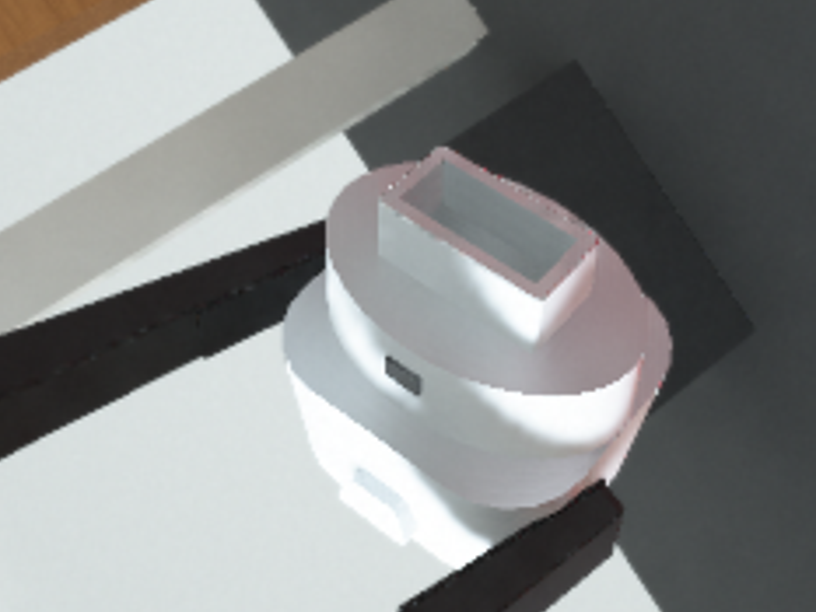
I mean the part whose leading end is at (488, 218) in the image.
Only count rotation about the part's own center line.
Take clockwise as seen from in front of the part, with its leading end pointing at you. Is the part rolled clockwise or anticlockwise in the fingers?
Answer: Anticlockwise

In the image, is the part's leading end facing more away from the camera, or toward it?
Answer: Toward

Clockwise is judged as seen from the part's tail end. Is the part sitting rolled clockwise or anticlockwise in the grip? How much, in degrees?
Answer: Clockwise, 17°
